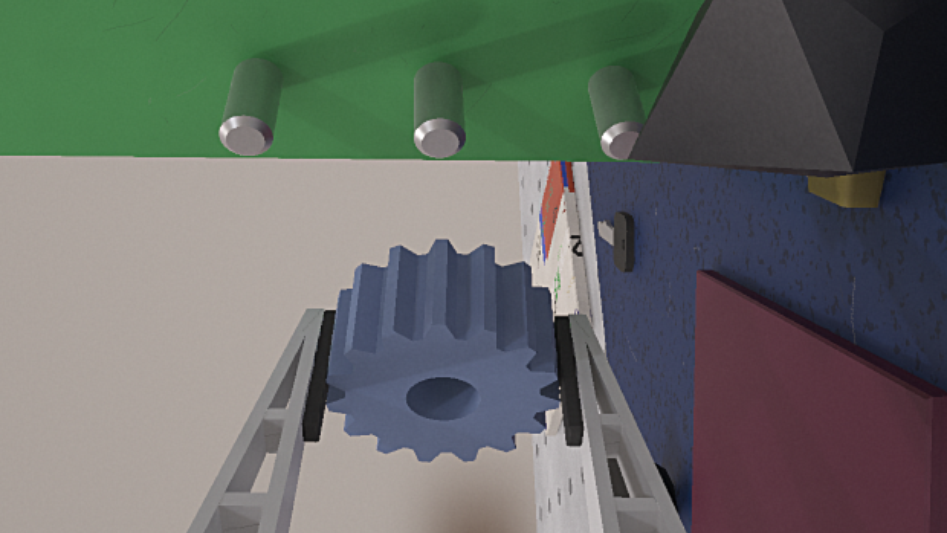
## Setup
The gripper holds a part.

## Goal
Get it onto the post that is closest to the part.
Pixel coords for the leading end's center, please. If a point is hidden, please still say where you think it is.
(445, 313)

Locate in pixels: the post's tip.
(440, 143)

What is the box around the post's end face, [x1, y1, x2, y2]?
[421, 128, 458, 157]

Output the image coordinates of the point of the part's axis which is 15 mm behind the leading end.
(443, 385)

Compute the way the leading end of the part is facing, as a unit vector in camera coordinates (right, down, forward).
[-0.01, -0.64, 0.77]

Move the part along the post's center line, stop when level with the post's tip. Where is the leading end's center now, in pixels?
(440, 146)

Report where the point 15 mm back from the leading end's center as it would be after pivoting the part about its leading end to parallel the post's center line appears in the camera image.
(448, 385)

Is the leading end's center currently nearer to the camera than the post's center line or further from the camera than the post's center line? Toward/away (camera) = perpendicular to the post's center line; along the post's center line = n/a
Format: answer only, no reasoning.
Further

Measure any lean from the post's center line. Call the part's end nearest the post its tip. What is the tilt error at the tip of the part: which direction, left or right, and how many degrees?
Right, 3°

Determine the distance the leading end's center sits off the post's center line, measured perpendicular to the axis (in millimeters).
1 mm
